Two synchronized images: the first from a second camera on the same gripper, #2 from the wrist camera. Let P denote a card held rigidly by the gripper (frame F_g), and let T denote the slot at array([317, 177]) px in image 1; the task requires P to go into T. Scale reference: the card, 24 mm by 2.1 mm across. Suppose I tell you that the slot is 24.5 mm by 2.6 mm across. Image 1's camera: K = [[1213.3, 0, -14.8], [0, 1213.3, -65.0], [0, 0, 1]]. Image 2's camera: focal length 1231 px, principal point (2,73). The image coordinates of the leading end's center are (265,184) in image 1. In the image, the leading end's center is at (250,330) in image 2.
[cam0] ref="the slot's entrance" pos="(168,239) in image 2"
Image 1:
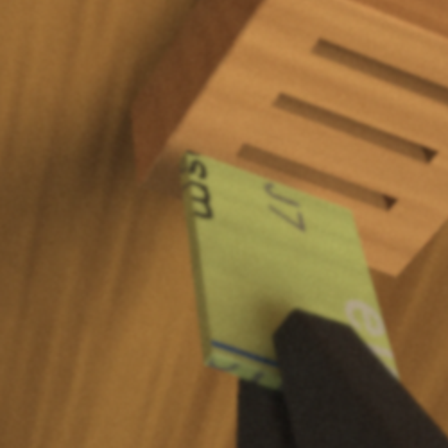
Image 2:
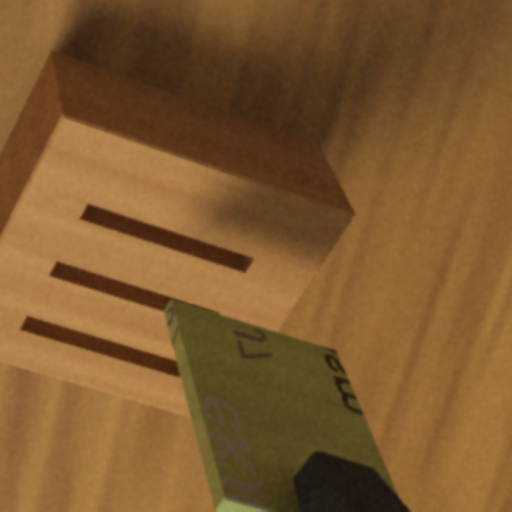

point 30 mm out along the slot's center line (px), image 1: (364,355)
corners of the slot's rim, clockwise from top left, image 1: (243,142), (398,199), (388,211), (234,155)
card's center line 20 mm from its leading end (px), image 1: (290,305)
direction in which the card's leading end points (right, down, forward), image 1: [0.05, -0.52, 0.85]
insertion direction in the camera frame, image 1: [0.05, -0.53, 0.85]
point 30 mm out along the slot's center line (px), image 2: (213,400)
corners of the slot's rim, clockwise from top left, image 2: (87,203), (254,258), (245,273), (79,219)
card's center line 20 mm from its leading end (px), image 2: (291,446)
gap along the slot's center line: 10 mm
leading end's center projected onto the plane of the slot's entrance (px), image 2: (234,282)
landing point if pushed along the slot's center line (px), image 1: (254,134)

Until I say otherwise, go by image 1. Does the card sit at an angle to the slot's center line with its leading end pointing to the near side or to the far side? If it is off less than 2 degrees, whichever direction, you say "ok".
ok

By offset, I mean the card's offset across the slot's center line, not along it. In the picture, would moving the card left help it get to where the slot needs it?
No

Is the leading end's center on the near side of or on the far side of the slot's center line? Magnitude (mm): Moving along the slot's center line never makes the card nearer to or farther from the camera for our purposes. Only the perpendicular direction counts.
near side, 10 mm

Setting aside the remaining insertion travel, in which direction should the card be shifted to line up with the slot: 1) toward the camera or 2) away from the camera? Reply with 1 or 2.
2
